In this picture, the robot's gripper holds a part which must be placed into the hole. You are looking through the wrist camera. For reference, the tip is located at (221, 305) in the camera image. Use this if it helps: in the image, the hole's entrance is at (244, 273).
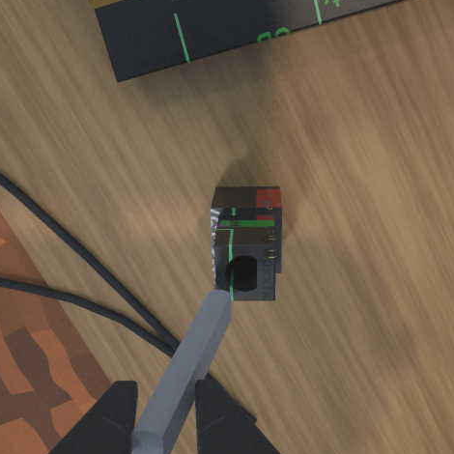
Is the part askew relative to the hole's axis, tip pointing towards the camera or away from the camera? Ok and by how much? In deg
towards, 7 deg

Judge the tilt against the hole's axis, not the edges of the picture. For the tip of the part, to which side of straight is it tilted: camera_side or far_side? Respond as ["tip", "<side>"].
["tip", "camera_side"]

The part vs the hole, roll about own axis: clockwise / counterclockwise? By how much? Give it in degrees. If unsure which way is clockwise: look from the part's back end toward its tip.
clockwise, 2 deg

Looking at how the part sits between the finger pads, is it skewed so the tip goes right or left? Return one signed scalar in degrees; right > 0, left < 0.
18

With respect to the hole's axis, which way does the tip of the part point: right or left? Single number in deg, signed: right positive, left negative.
11

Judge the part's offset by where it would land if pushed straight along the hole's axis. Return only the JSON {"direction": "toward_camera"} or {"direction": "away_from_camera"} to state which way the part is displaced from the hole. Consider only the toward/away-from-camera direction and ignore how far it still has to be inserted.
{"direction": "away_from_camera"}

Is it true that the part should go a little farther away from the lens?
No

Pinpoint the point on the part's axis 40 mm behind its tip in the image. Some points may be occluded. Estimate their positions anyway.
(160, 428)

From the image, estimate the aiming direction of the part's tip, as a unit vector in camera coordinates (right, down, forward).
[0.28, -0.43, 0.86]

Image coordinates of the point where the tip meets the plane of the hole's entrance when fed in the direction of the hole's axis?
(223, 289)

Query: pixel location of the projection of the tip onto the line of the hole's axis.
(243, 288)
